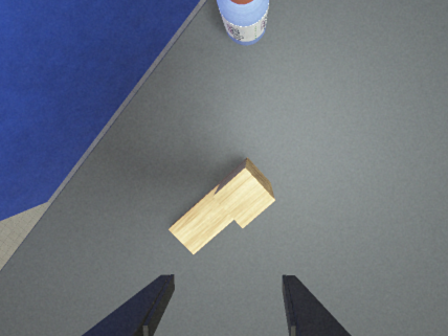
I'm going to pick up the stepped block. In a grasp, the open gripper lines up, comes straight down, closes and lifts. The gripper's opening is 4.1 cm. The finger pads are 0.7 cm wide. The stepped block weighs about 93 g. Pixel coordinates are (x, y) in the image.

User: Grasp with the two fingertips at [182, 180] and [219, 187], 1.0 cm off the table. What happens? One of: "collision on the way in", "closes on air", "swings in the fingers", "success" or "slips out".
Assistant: collision on the way in
